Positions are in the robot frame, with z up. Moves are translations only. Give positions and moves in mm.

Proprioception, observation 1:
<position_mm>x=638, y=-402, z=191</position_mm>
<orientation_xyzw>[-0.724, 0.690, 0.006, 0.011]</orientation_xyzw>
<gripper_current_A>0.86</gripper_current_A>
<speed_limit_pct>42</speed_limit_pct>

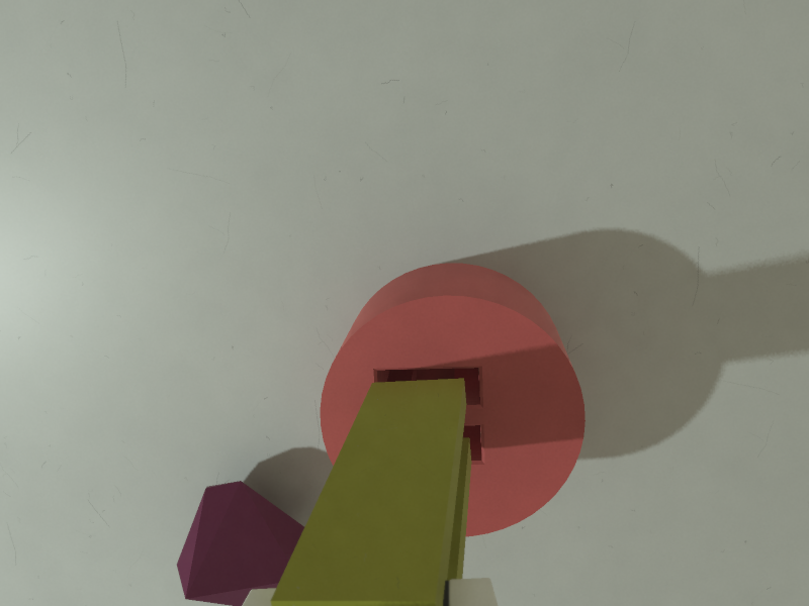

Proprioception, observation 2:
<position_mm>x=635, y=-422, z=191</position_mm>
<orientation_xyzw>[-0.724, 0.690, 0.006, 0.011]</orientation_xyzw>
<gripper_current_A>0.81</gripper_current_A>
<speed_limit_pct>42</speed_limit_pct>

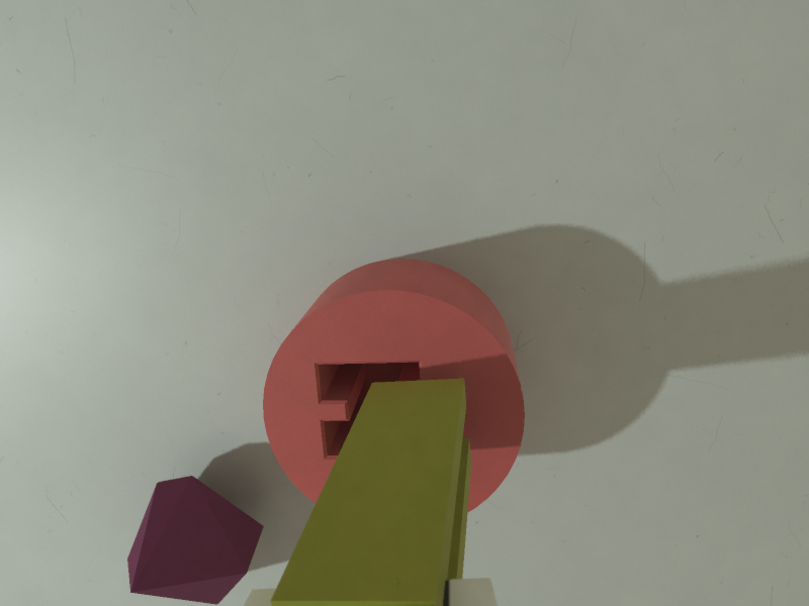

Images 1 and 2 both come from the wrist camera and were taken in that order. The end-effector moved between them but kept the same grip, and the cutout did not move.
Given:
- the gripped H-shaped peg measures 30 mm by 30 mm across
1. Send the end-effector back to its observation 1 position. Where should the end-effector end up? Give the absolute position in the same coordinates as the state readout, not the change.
x=638, y=-402, z=191
